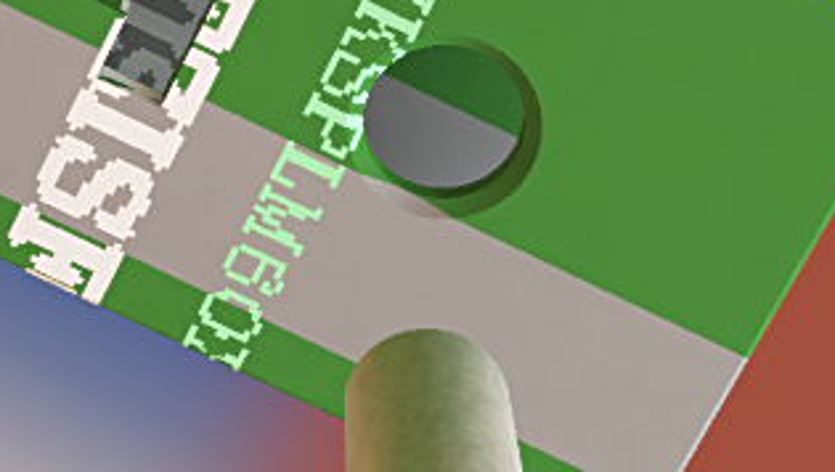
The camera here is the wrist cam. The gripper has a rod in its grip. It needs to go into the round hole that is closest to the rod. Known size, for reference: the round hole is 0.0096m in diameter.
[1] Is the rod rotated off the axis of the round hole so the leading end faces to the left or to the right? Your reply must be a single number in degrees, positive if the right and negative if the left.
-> -0.9
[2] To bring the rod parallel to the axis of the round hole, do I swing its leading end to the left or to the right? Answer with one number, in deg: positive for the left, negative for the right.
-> -0.9
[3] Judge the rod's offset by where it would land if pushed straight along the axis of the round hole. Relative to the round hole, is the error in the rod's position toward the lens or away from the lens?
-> Away from the lens
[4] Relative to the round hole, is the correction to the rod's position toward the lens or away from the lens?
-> Toward the lens
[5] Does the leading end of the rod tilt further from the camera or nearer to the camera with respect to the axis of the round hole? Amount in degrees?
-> further, 0.7 degrees
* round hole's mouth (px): (444, 127)
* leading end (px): (426, 405)
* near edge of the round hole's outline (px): (437, 50)
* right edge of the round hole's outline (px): (525, 120)
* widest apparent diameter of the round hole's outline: 164 px
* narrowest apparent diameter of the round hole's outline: 153 px
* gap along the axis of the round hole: 30.0 mm
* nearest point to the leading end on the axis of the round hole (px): (466, 332)
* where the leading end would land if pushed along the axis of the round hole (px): (411, 189)
